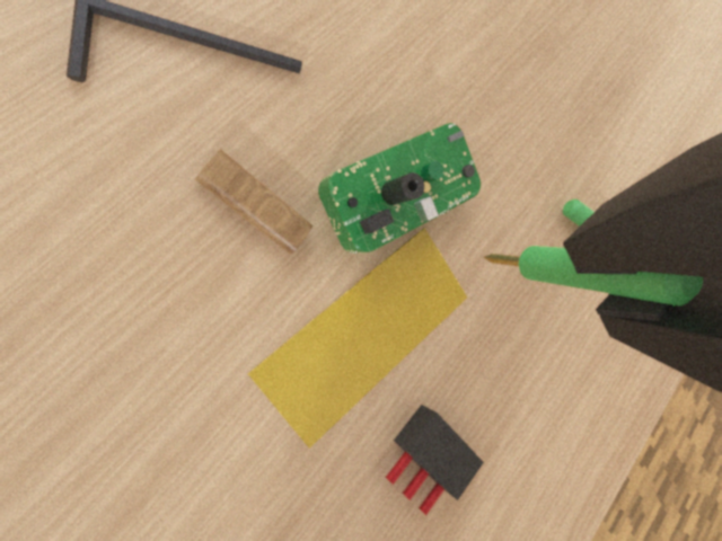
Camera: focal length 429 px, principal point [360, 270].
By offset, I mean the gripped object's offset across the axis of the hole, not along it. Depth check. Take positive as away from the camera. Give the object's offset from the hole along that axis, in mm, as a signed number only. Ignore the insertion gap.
+14.0
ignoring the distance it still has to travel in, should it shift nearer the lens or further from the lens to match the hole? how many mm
nearer the lens, 14.0 mm
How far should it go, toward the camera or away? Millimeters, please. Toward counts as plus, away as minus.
+14.0 mm
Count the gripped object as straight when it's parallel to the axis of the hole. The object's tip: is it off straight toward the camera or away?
Away, by 5°.
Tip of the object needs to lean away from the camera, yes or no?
No
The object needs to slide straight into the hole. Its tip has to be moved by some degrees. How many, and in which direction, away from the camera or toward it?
5 degrees, toward the camera.
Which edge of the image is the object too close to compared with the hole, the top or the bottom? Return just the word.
bottom
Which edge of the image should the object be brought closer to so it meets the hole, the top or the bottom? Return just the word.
top
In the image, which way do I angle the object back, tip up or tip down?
Tip down
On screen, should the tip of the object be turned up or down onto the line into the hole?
down
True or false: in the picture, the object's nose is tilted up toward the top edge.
True
